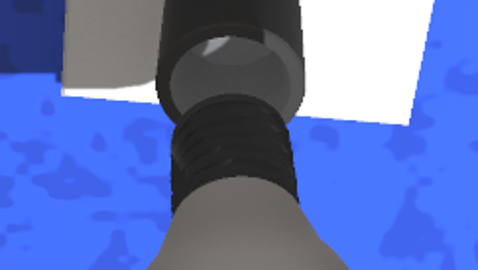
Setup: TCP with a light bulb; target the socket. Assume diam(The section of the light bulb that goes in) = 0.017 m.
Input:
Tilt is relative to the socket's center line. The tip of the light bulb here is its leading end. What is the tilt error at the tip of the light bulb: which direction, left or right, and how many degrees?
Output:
Left, 4.0°
